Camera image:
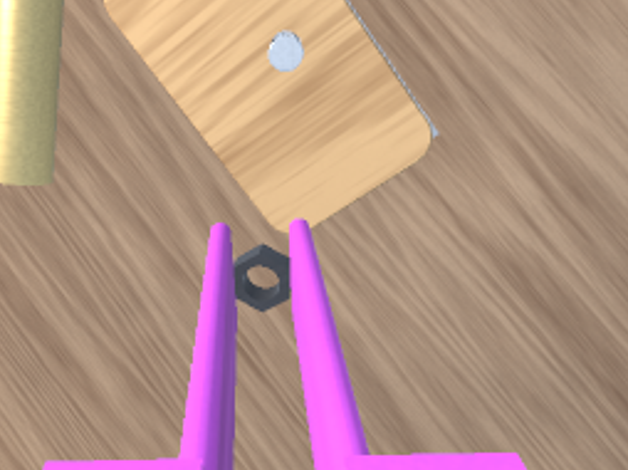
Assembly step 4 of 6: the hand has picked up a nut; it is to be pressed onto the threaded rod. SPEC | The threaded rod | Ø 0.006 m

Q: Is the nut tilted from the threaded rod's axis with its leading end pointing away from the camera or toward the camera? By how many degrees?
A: 2 degrees away
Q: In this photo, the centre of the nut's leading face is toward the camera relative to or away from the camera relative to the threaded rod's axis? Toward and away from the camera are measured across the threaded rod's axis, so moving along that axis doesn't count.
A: away
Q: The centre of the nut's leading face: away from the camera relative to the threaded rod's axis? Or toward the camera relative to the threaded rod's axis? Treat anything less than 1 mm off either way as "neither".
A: away
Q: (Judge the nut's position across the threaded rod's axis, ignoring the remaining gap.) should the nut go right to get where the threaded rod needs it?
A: yes
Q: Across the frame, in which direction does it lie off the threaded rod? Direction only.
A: left
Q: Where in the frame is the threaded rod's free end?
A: (285, 54)
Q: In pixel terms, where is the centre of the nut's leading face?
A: (264, 271)
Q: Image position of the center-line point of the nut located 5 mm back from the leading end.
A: (260, 283)
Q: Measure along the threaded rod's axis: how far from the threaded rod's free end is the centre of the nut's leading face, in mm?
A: Unclear from nearly end-on: probably 0 to 8 mm. A side view would settle it.
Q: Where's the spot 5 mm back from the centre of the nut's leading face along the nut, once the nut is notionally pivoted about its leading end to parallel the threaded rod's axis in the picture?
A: (263, 284)
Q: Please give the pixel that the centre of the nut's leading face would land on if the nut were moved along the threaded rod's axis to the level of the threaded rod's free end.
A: (265, 261)
